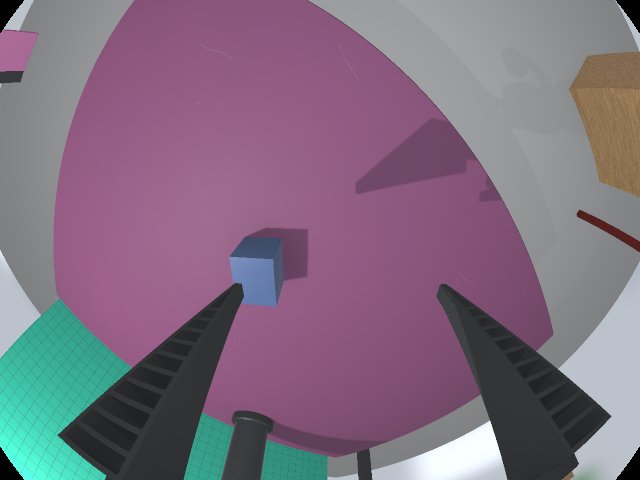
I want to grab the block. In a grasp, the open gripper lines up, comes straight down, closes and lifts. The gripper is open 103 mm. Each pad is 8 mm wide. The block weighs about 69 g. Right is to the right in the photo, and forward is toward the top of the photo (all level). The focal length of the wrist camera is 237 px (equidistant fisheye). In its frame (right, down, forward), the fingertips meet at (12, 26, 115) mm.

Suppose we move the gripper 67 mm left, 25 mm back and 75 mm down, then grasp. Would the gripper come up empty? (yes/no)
no

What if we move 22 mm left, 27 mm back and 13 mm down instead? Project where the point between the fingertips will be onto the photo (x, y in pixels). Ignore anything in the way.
(303, 316)

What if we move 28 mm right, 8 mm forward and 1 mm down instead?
(399, 278)
